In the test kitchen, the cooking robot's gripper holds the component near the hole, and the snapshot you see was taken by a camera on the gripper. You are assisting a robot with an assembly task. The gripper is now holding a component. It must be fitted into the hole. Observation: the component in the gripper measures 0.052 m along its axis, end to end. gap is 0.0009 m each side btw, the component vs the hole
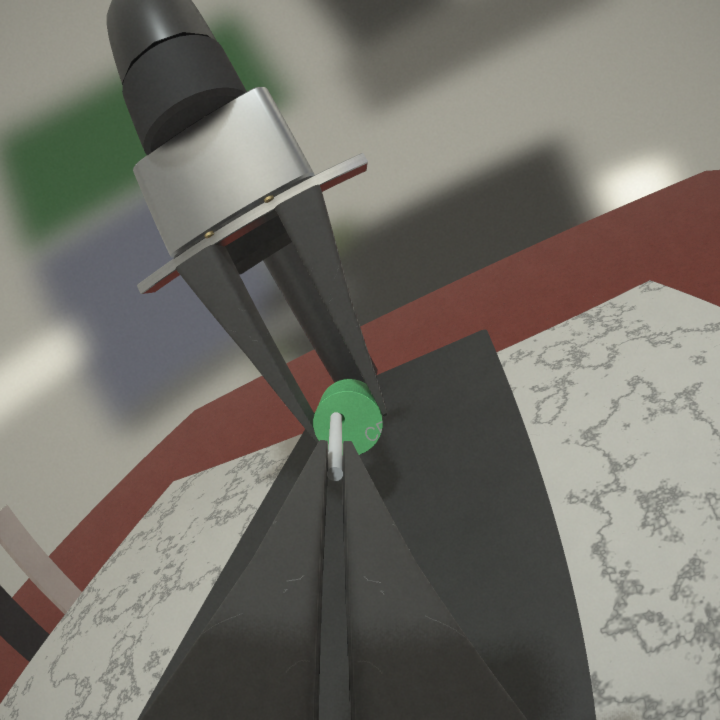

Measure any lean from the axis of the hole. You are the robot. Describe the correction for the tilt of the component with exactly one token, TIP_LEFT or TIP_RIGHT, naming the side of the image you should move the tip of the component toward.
TIP_RIGHT
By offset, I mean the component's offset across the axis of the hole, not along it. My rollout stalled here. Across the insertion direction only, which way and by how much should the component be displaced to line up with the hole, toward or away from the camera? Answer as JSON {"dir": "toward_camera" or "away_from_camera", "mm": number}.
{"dir": "away_from_camera", "mm": 9.1}
